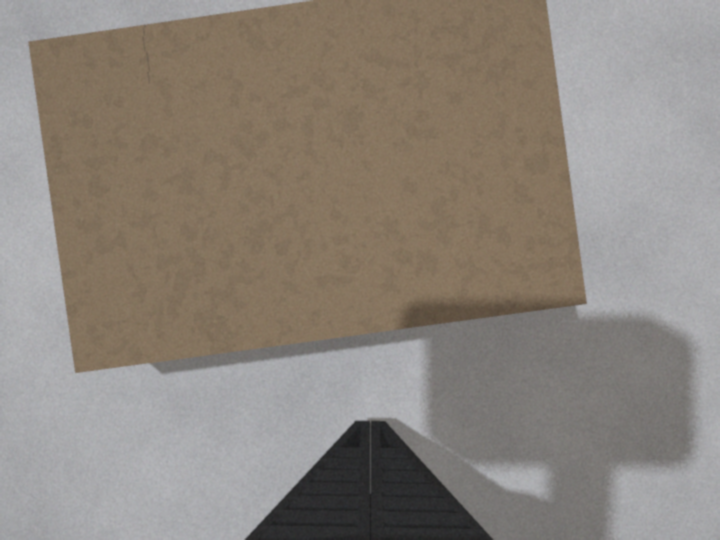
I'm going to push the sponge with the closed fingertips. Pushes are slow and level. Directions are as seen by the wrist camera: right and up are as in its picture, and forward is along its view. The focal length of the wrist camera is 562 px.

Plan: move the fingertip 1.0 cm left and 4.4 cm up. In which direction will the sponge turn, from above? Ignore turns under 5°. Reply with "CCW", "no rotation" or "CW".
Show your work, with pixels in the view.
The push goes from (370, 432) to (327, 247).
In the view, it goes mostly up.
The center of mass is at (313, 182). Projected to the push's height, it's at (315, 186).
The push's line passes through the center of mass.
Pushing up, through the center of mass, slides it with almost no turn.
Answer: no rotation

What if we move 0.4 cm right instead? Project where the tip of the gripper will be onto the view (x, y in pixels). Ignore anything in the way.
(388, 432)
